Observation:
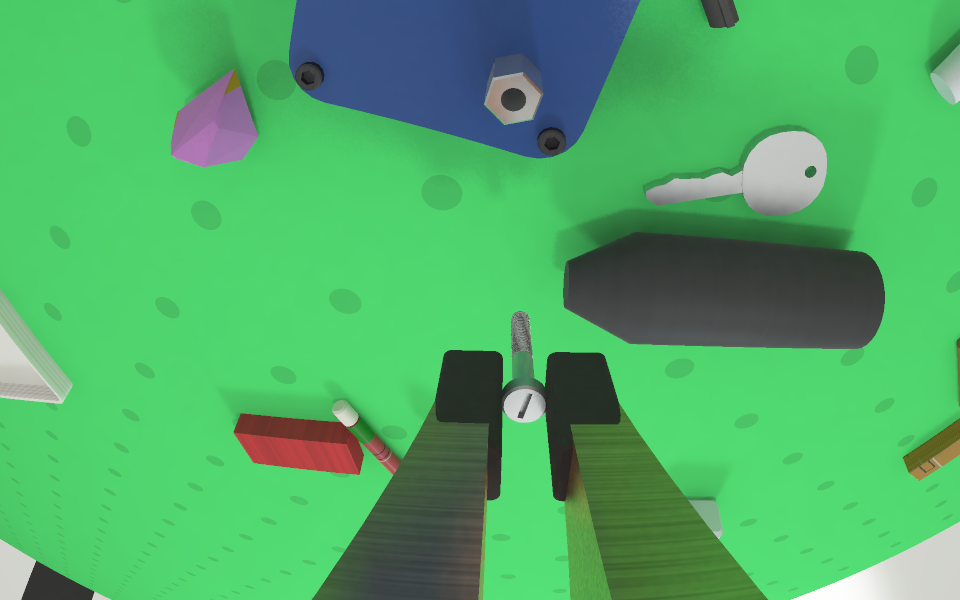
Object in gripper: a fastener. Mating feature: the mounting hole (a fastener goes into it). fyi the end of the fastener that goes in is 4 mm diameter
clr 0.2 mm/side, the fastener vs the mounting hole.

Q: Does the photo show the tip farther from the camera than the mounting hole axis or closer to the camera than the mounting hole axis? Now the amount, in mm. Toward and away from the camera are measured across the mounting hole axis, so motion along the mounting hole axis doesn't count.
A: 45.0 mm farther
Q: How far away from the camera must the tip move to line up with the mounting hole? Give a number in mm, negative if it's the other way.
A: -45.0
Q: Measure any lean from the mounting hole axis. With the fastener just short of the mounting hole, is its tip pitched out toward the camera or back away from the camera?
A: Back away from the camera
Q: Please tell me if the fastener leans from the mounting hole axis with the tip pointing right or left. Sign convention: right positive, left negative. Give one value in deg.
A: -2
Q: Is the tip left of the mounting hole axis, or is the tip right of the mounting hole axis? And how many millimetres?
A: 1.6 mm right
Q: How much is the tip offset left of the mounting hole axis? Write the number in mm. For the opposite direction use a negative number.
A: -1.6
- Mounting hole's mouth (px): (513, 99)
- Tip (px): (520, 318)
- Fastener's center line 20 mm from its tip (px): (522, 370)
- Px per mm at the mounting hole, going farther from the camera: 5.3
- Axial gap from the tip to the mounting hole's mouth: 8.0 mm
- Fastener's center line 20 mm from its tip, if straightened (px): (519, 393)
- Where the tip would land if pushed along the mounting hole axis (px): (520, 293)
